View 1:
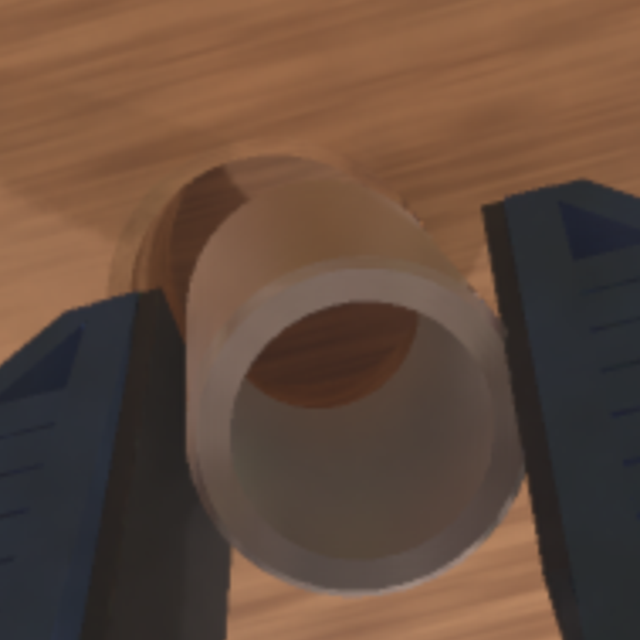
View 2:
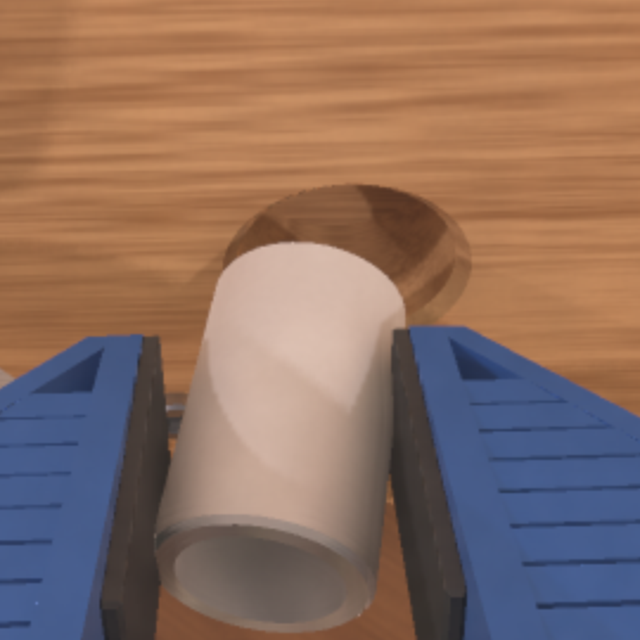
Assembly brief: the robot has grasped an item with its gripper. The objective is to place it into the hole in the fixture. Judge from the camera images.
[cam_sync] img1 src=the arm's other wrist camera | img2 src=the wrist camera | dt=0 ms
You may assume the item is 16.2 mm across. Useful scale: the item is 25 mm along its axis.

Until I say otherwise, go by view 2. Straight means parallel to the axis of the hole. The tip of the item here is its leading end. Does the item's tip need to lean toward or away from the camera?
It needs to lean toward the camera.

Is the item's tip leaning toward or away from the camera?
It's leaning away from the camera.

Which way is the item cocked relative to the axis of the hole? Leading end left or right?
right

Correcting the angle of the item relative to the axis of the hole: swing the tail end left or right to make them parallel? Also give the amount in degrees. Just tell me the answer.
10 deg right

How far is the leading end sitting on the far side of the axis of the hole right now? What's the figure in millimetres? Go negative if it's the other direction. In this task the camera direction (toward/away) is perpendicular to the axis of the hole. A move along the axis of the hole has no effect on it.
0

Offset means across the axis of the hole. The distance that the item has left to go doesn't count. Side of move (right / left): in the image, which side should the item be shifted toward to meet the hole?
Right

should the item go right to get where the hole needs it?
yes

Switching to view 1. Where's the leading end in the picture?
[320, 311]

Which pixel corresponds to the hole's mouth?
[274, 307]

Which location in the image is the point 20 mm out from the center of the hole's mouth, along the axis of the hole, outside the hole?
[227, 398]

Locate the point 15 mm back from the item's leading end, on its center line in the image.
[342, 374]

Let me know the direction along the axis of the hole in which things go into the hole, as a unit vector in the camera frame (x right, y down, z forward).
[0.06, -0.18, 0.98]

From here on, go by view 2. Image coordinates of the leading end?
[309, 310]

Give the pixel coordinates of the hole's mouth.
[346, 274]

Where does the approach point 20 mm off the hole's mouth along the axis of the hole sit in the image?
[362, 471]

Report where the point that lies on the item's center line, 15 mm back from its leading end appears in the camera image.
[282, 457]

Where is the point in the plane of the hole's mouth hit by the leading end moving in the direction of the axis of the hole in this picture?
[307, 274]

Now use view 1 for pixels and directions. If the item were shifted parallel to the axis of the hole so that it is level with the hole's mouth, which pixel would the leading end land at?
[326, 296]

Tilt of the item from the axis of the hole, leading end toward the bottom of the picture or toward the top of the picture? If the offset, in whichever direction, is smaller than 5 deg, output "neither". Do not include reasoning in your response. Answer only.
neither

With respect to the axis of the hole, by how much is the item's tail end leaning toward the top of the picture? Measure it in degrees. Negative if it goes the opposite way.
+1
